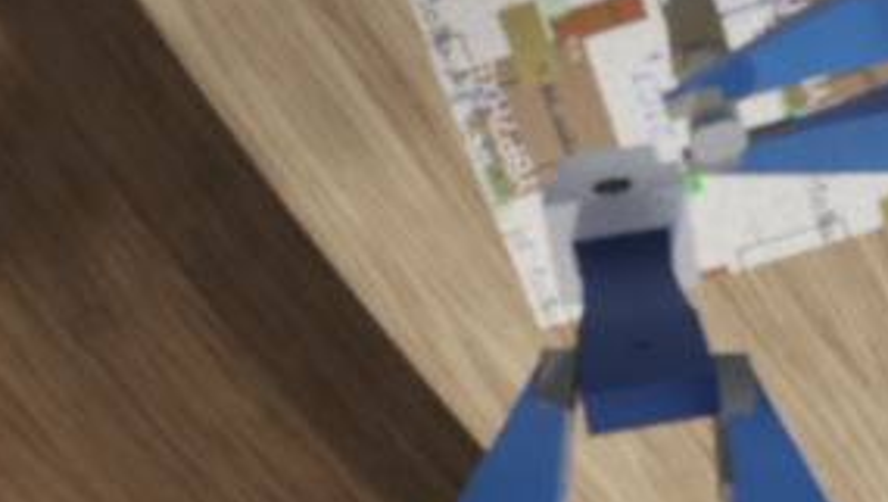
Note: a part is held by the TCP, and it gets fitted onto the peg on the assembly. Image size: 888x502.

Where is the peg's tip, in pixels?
(718, 142)
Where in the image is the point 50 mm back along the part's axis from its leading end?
(630, 290)
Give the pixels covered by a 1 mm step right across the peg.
4.4
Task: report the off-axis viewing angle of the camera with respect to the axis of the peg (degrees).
21.6°
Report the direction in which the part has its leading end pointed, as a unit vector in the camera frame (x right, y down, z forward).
[-0.13, -0.37, 0.92]
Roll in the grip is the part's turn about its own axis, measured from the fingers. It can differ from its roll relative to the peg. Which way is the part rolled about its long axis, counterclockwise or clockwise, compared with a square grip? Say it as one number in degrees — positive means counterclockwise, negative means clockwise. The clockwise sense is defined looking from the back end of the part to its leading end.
10.0
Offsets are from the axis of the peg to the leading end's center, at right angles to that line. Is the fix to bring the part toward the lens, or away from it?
Toward the lens, 7.4 mm.
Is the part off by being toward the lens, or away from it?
Away from the lens, 7.4 mm.
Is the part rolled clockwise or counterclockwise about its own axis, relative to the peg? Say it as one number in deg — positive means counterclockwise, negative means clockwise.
-10.8
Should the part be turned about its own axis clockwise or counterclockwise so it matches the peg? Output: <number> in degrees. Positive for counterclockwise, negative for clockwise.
10.8
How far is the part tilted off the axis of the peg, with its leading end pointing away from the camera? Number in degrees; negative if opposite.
1.3
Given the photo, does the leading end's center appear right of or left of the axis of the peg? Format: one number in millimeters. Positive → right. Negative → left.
-24.6
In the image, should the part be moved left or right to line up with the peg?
Right
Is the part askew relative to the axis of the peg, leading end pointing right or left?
Left
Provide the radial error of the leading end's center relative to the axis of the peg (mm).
25.7 mm
